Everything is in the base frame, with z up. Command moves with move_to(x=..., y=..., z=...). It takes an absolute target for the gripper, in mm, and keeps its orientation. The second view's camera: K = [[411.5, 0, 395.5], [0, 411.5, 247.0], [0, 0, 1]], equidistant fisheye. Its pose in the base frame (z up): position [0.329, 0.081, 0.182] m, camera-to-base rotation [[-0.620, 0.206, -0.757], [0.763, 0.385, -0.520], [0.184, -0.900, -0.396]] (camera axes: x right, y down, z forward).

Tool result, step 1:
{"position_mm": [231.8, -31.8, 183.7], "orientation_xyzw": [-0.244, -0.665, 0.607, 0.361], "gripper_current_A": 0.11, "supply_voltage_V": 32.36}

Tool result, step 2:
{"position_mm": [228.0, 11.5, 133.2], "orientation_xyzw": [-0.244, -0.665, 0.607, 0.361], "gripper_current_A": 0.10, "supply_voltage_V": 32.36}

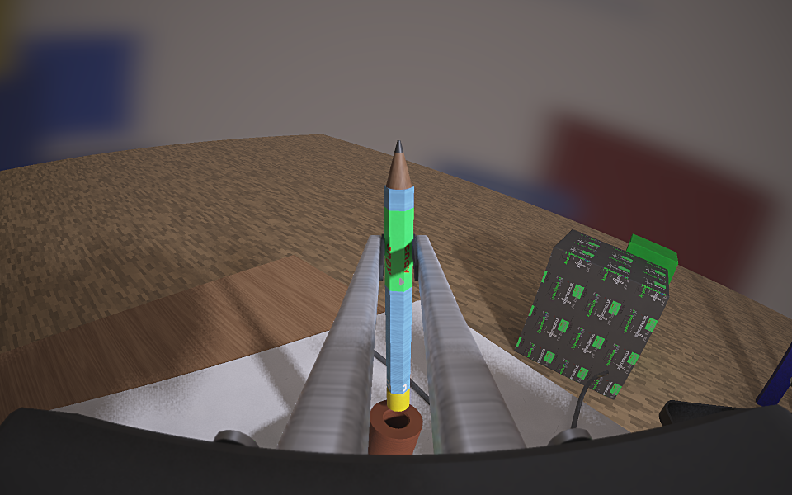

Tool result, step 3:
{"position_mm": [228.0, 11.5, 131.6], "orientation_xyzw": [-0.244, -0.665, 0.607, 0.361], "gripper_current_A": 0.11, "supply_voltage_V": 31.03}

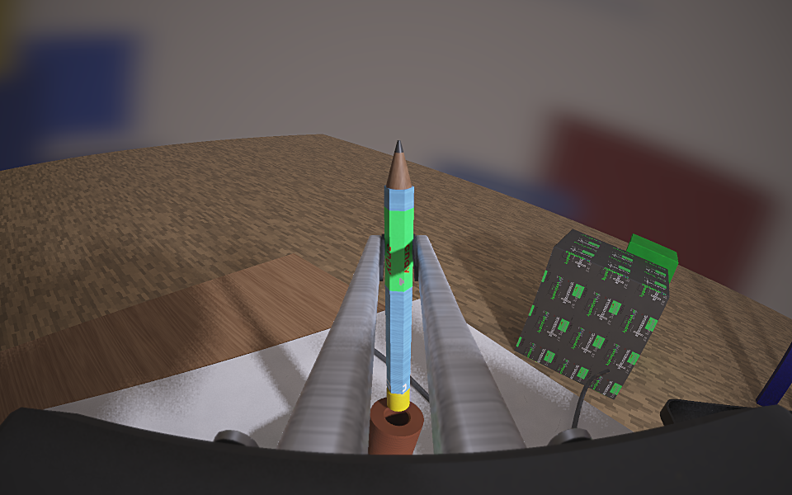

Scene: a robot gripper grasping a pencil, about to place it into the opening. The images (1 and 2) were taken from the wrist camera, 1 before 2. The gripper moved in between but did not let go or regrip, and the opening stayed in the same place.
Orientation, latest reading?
[-0.244, -0.665, 0.607, 0.361]
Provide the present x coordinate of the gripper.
228.0
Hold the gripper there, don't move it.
move_to(x=228.0, y=11.5, z=131.6)
